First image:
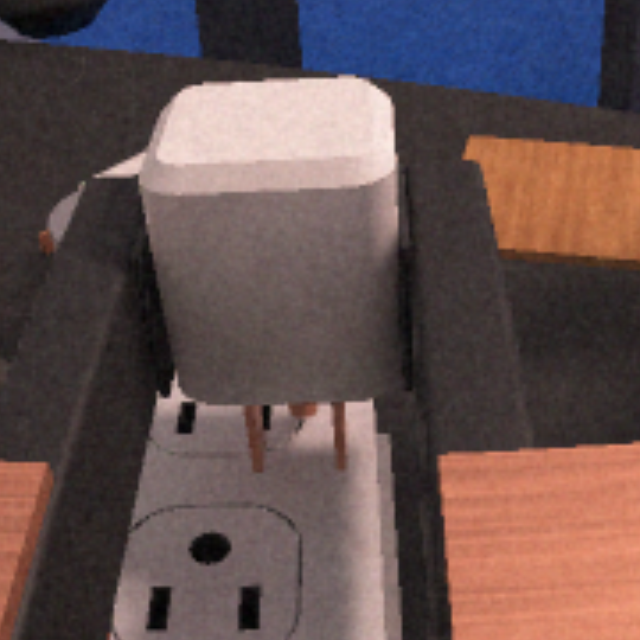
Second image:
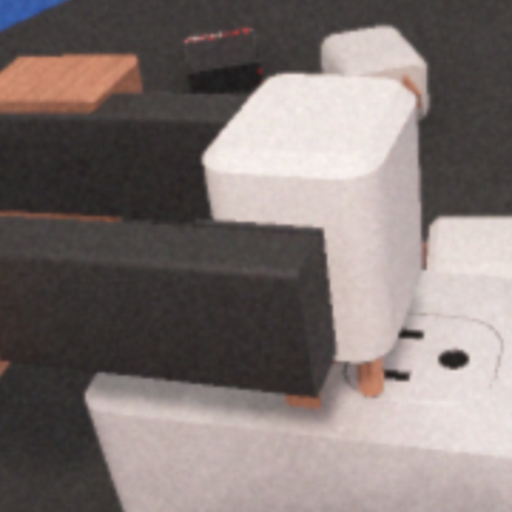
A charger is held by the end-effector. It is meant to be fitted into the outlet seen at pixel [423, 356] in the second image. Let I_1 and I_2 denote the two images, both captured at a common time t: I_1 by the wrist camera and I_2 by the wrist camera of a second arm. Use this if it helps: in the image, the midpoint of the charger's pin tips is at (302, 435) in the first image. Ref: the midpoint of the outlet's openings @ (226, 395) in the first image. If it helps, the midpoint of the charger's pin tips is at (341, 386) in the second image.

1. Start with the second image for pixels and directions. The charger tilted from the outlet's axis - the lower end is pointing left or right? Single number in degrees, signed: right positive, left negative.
0

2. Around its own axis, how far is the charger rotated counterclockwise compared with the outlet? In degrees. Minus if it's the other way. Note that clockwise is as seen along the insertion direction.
-1

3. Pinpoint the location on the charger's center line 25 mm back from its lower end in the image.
(328, 274)

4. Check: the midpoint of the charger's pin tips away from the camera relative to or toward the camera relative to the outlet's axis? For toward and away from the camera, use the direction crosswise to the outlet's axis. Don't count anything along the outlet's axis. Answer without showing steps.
Toward

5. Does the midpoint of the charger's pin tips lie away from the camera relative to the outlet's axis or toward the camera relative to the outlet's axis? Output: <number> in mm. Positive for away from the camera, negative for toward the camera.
-9.2

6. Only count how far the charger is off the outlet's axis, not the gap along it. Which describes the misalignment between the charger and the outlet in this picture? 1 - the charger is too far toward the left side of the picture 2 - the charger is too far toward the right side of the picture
1

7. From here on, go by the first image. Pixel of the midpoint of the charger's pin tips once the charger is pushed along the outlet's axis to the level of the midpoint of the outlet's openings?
(303, 445)

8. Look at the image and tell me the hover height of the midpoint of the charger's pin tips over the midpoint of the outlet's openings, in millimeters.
2.1

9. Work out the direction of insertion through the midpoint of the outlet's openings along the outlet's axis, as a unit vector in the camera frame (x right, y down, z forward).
[0.05, 0.83, 0.56]

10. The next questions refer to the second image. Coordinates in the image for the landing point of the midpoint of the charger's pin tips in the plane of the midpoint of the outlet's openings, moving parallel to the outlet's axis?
(342, 394)

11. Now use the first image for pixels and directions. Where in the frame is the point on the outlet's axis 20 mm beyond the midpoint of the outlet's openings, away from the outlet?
(211, 300)

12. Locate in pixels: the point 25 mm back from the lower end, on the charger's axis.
(288, 310)

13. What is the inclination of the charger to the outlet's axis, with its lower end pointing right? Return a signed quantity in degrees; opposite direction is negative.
0

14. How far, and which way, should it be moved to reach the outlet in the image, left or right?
11.3 mm left

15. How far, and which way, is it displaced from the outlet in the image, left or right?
11.3 mm right
